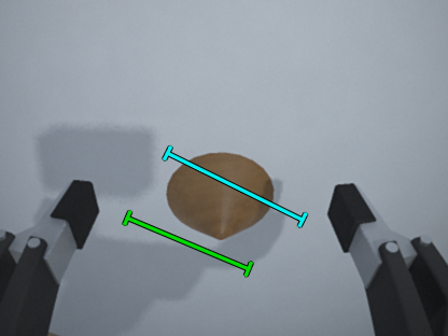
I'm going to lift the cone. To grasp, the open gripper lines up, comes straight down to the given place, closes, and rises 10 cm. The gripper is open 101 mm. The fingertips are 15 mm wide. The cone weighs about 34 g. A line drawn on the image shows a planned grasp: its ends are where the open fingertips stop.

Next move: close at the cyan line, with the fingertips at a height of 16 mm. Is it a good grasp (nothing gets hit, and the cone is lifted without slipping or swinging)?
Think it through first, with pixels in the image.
Open fingertips: (167, 153) and (302, 219)
Way in: clear.
The fingers overlap it by 7 mm from their tips.
They meet a corner or a slope.
That's too steep for friction to hold.
Answer: No
